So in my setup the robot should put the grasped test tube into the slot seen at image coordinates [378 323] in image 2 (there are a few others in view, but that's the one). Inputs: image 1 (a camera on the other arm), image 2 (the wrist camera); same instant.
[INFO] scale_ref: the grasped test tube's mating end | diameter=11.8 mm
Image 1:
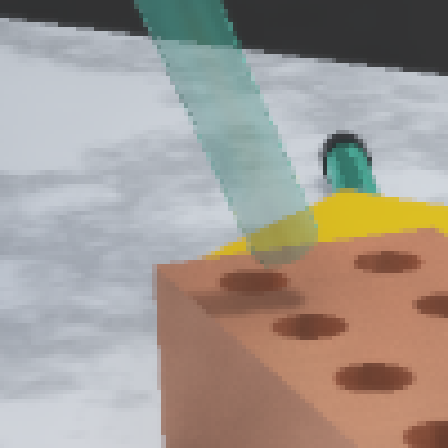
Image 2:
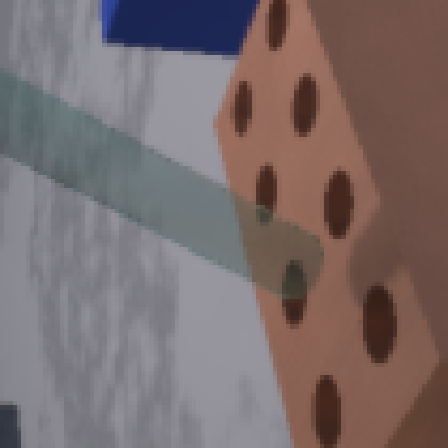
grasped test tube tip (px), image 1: (287, 246)
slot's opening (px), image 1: (253, 281)
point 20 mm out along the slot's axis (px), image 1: (250, 167)
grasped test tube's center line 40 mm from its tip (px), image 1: (194, 38)
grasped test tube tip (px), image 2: (302, 268)
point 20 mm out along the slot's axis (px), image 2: (256, 311)
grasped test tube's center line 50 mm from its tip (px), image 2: (55, 139)
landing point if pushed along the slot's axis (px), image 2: (355, 273)
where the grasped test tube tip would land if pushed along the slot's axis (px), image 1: (289, 299)

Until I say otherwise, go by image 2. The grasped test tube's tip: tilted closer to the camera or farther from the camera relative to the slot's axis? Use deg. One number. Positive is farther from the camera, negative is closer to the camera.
+15

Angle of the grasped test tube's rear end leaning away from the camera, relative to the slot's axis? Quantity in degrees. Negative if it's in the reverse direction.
-15

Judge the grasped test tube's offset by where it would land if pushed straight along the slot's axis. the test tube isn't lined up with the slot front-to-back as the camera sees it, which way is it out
back, away from the camera

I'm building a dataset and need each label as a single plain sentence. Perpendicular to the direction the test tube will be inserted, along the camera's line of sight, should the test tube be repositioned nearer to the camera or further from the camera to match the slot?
It should be repositioned nearer to the camera.

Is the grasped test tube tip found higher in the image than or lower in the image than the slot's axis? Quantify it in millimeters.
higher, 7.7 mm

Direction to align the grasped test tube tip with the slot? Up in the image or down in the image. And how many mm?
down, 7.7 mm

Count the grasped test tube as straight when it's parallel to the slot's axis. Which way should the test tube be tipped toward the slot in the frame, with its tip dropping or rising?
rising
